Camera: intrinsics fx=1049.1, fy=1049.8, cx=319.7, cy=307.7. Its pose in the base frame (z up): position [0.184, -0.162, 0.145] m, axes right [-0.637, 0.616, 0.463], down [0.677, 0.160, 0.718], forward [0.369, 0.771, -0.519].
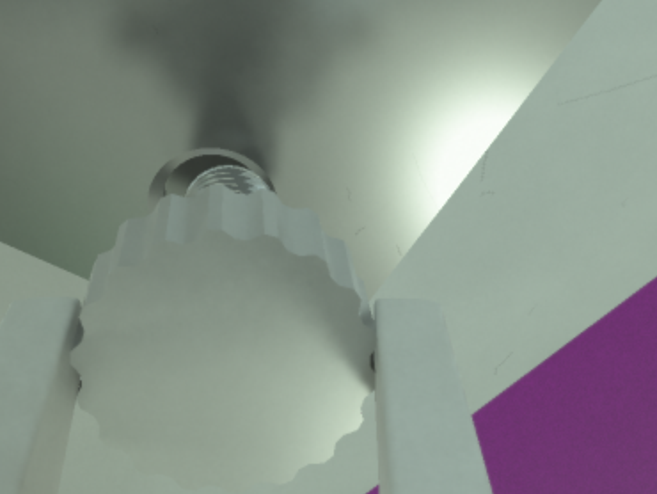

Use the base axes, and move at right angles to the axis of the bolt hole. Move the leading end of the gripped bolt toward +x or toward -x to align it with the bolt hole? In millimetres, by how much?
3.4 mm +x

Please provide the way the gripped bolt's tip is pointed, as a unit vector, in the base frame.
[0.05, 0.56, -0.83]

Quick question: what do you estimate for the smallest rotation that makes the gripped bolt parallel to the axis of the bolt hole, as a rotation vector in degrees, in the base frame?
[-4, 7, 4]

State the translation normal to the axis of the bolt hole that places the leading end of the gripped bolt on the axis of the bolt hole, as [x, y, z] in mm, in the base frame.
[3.4, -0.1, -0.4]

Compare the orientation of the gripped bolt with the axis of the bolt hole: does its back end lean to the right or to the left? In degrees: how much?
1 deg right

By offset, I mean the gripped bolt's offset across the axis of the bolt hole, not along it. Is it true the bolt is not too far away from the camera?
Yes

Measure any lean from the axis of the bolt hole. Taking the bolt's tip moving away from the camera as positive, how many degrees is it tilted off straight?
9°

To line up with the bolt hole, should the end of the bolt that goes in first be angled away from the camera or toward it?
toward
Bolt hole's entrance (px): (213, 206)
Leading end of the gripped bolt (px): (228, 207)
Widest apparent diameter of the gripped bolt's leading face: 91 px
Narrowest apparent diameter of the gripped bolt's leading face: 83 px
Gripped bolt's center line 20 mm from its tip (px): (228, 278)
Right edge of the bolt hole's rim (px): (263, 210)
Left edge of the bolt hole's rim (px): (162, 201)
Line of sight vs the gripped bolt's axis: 23 deg
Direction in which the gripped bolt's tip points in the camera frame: [-0.07, -0.47, 0.88]
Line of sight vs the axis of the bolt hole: 32 deg
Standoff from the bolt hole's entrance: 4.3 mm
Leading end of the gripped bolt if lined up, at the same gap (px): (211, 223)
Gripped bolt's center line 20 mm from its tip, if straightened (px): (221, 301)
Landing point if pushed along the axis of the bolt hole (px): (230, 190)
